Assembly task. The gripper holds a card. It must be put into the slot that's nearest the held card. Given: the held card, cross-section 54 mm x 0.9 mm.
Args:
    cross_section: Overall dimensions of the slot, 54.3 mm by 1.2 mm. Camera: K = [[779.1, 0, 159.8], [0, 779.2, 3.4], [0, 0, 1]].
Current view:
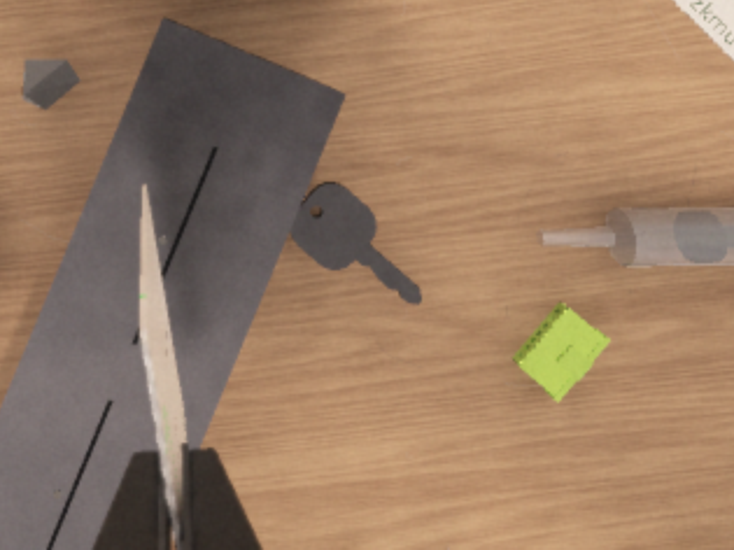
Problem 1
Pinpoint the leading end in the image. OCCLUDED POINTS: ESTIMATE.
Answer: (163, 298)

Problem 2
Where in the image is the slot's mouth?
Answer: (175, 245)

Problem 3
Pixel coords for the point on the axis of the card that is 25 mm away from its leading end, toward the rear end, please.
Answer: (165, 342)

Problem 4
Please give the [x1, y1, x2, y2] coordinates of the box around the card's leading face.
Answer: [143, 190, 183, 406]

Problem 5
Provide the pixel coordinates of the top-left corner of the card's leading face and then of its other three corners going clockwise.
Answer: (143, 190), (146, 190), (183, 405), (179, 406)

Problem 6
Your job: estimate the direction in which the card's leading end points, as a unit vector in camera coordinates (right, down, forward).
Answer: [-0.02, 0.02, 1.00]

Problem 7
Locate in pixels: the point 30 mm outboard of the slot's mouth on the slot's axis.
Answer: (176, 287)

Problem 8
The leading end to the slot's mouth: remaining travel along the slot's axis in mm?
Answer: 14.9 mm

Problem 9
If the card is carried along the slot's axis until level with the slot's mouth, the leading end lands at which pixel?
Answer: (163, 276)

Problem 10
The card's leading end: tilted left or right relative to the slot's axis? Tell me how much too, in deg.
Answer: 1.8° left

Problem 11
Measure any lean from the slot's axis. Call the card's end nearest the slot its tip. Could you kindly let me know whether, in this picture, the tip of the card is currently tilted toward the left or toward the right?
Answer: The tip is tilted toward the left.

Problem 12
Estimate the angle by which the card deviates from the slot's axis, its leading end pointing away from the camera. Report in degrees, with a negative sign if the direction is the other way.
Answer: 0.4

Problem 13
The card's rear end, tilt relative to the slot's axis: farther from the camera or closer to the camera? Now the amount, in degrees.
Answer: 0.4° closer

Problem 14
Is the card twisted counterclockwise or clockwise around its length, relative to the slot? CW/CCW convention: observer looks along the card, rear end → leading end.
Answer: counterclockwise

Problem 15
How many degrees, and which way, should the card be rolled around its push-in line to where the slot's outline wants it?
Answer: 32.1° clockwise.

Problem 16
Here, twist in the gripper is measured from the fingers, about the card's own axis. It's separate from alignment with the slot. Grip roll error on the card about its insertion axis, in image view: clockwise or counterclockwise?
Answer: counterclockwise

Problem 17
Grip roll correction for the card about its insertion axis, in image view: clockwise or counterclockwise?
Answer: clockwise

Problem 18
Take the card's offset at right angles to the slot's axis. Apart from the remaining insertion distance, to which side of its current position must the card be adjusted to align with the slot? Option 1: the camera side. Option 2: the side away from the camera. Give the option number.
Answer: 1

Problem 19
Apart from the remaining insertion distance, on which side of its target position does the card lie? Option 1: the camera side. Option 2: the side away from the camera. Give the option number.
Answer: 2

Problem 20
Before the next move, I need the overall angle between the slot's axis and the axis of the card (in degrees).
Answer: 1.8

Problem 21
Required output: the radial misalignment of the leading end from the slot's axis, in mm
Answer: 8.5
